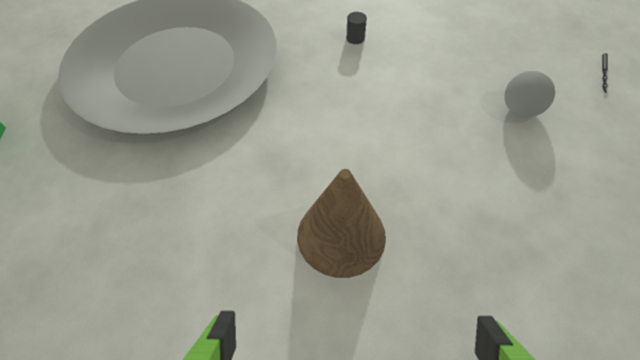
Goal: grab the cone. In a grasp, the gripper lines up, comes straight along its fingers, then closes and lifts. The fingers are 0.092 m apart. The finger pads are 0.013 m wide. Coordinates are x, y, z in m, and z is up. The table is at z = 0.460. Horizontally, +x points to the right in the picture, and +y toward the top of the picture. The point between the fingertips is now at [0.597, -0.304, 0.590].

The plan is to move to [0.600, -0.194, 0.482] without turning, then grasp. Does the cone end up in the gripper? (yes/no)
yes

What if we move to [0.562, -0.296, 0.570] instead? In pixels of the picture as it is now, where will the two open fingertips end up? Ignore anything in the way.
[165, 324] and [375, 328]

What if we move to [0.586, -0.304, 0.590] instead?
[208, 329] and [447, 334]

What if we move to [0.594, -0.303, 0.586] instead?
[230, 330] and [463, 335]

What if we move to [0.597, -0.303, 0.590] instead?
[236, 328] and [475, 332]

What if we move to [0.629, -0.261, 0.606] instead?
[316, 212] and [542, 215]
